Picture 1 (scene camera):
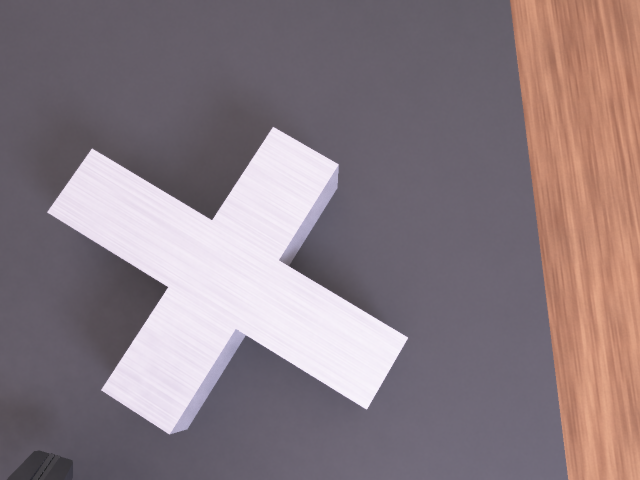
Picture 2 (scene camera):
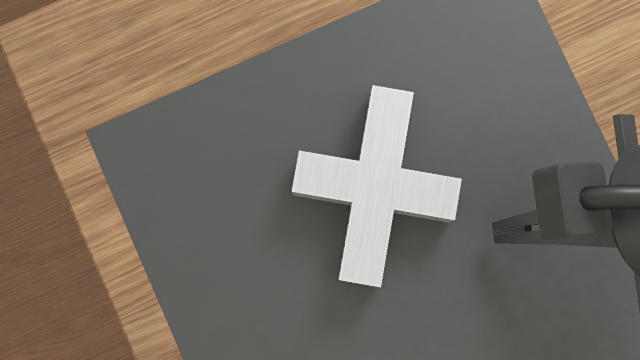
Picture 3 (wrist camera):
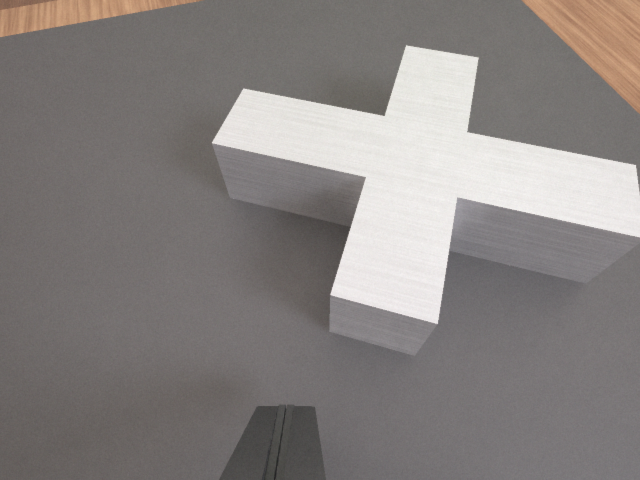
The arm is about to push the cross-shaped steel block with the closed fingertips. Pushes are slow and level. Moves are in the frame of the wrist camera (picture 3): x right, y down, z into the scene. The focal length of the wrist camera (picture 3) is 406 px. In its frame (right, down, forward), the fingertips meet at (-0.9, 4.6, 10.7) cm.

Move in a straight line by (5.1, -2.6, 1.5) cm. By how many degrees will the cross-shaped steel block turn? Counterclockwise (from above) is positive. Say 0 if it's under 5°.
14
